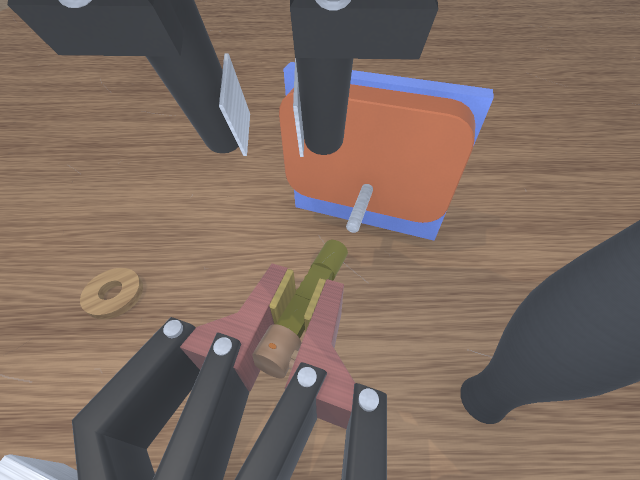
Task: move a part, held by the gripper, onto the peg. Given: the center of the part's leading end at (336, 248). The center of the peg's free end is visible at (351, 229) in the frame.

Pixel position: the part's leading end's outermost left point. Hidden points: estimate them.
(325, 243)

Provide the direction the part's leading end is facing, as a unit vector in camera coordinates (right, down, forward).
[0.41, -0.62, 0.67]

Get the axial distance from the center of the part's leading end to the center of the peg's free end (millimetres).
11.6

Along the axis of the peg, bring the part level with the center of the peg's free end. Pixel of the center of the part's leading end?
(344, 228)

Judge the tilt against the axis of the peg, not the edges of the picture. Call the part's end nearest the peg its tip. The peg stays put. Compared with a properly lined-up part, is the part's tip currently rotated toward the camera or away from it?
The tip is rotated 4.9° away from the camera.

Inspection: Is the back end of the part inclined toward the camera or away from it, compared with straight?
The back end is inclined 4.9° toward the camera.

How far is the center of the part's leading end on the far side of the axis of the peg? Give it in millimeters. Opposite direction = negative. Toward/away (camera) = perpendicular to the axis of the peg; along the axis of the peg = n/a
0.8

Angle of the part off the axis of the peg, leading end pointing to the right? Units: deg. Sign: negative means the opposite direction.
6.1

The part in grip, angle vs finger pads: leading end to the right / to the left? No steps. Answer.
Right
